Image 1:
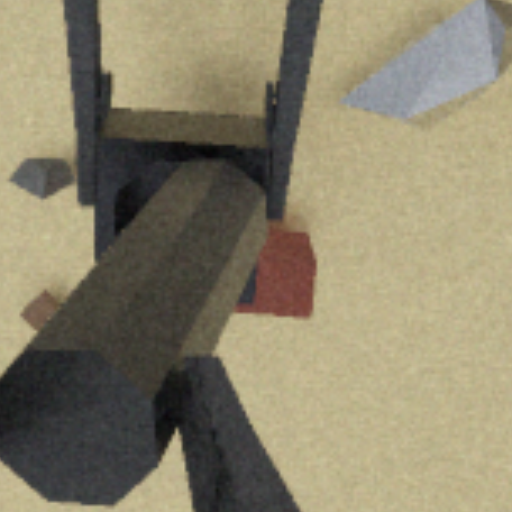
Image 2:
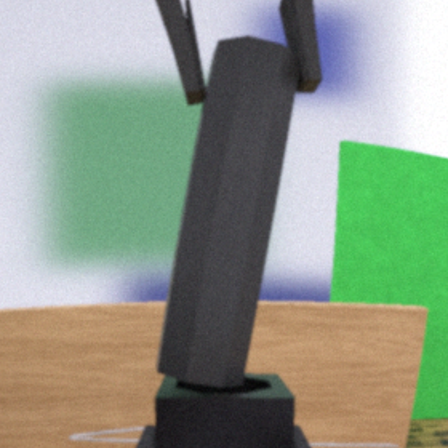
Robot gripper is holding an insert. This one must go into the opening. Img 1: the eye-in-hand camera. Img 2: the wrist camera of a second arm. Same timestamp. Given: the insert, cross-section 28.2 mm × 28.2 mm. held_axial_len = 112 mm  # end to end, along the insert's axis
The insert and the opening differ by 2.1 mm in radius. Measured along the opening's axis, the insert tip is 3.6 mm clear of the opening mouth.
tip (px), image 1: (211, 214)
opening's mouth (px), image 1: (177, 222)
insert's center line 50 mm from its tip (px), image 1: (164, 287)
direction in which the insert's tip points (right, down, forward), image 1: [0.34, -0.41, 0.85]
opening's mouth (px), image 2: (223, 383)
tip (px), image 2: (198, 375)
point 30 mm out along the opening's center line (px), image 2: (223, 295)
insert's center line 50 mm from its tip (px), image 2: (224, 226)
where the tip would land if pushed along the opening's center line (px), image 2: (198, 386)
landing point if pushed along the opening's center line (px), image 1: (211, 210)
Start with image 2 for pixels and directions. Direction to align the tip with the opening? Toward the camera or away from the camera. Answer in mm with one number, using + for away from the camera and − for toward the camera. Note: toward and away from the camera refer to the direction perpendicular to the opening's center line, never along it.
4.1
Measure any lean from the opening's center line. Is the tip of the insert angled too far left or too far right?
Too far left
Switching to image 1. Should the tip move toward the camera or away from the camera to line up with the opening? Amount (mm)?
away, 4.5 mm
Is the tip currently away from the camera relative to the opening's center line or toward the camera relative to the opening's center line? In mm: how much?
toward, 4.5 mm
